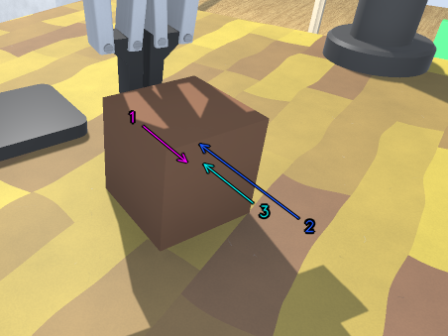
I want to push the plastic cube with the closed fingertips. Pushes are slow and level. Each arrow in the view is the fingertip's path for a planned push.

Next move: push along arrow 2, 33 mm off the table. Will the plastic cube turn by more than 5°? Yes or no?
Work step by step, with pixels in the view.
The push goes from [298, 218] to [200, 144].
In the view, it goes mostly left.
The center of mass is at [178, 157]. Projected to the push's height, it's at [179, 147].
The push's line passes above the center of mass.
Pushing left, above the center of mass, turns it counterclockwise.
Answer: Yes
